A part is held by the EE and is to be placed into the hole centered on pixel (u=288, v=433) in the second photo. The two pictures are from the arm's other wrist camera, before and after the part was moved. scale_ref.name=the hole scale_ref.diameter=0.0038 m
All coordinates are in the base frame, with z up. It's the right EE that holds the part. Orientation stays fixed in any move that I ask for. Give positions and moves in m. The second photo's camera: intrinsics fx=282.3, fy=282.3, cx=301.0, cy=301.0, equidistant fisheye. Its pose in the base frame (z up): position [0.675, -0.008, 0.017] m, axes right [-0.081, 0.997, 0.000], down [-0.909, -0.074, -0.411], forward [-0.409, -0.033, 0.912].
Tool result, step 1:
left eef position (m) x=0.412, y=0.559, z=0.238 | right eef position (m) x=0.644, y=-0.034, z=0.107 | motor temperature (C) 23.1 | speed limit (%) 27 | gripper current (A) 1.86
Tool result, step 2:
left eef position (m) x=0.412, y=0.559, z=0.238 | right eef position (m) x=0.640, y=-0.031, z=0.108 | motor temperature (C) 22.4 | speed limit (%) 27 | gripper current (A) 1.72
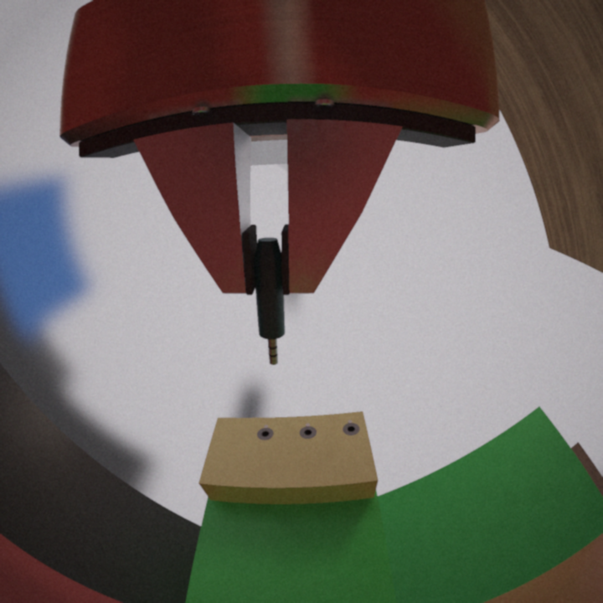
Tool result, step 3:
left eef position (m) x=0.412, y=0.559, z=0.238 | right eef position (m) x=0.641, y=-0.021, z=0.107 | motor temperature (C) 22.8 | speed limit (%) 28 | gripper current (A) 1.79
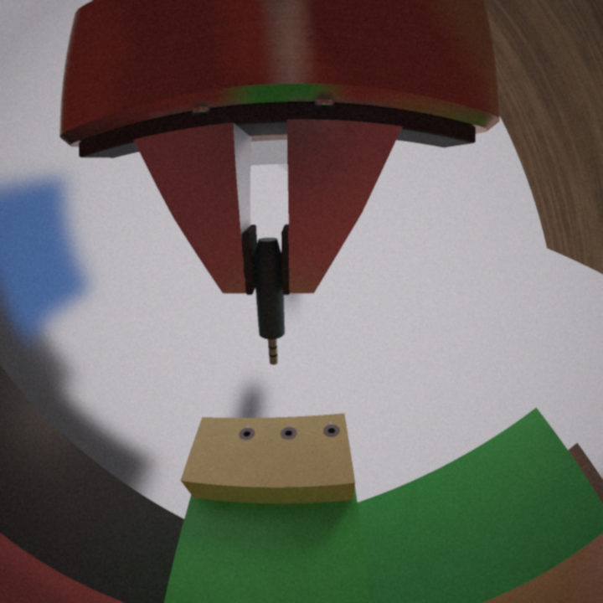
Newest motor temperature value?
22.8 C
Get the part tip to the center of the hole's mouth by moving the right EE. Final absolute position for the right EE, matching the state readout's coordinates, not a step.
x=0.595, y=-0.020, z=0.109
